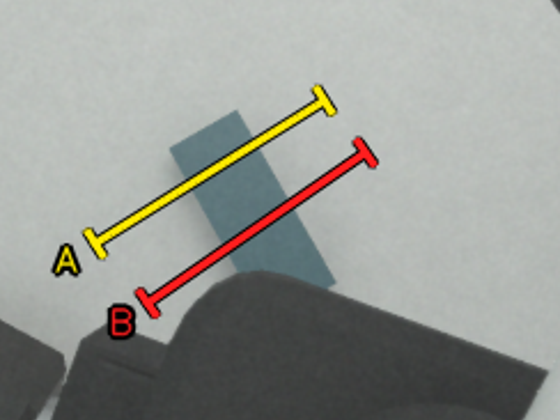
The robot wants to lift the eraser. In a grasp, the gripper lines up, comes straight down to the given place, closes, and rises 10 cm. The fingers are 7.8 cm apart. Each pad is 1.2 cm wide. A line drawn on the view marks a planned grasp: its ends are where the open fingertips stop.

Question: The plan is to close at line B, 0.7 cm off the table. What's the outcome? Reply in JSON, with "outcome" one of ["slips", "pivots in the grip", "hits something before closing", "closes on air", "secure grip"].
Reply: {"outcome": "secure grip"}
